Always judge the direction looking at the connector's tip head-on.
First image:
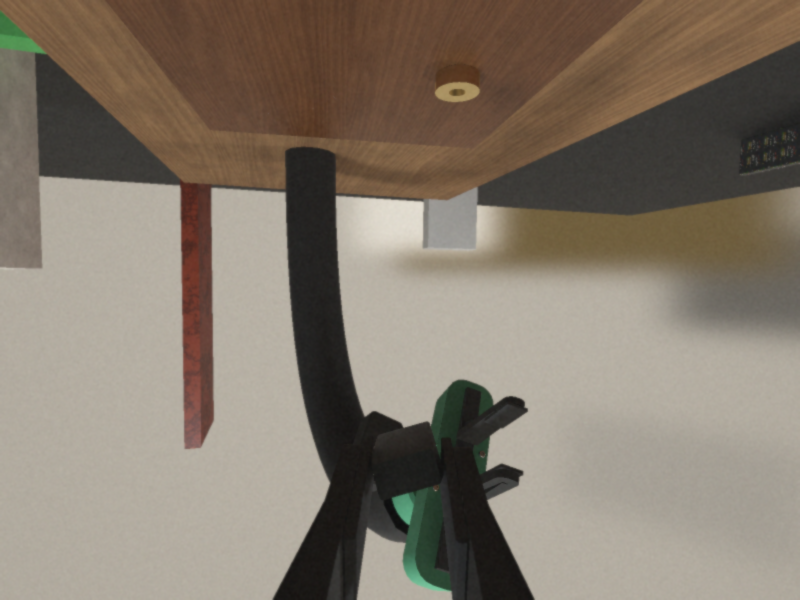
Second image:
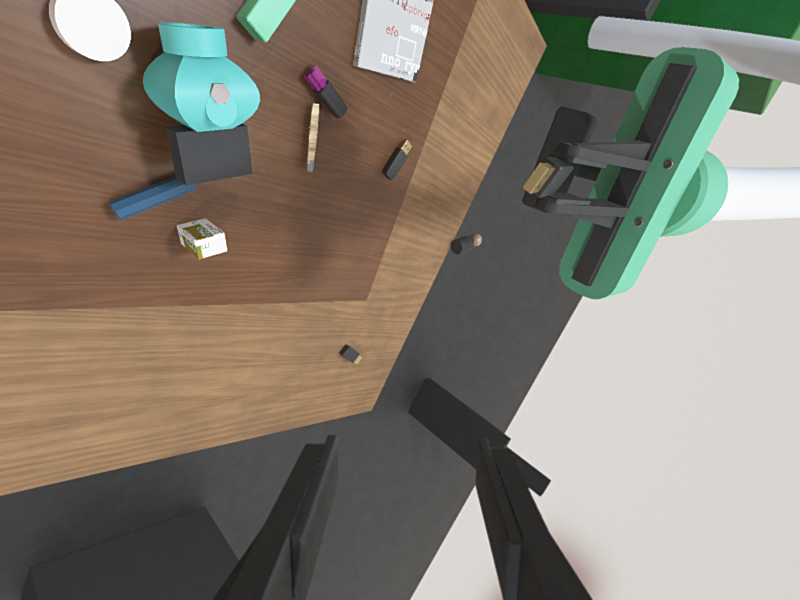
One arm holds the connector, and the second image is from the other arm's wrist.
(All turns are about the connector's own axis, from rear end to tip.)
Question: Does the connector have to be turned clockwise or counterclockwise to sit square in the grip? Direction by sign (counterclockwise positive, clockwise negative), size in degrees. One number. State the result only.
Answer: 16.6
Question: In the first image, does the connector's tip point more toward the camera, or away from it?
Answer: away
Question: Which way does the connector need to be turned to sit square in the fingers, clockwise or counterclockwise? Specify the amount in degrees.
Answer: 16.6° counterclockwise
